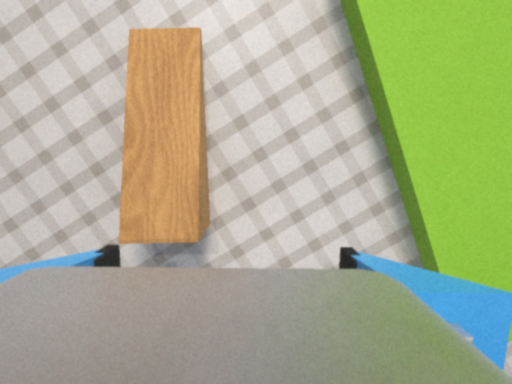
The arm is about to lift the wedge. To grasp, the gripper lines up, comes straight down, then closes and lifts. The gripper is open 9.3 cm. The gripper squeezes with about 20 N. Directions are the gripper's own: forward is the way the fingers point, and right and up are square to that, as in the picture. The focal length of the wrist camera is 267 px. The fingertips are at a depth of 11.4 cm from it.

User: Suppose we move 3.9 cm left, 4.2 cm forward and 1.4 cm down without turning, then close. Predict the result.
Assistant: The fingers miss it, and close on air.

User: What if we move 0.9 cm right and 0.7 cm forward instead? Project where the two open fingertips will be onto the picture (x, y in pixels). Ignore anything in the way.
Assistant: (148, 256) and (353, 258)

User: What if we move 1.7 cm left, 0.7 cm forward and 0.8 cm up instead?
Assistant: (89, 238) and (296, 240)

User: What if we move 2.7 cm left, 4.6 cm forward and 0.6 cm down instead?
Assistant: (114, 240) and (269, 241)

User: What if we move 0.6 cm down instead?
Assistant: (121, 276) and (337, 278)
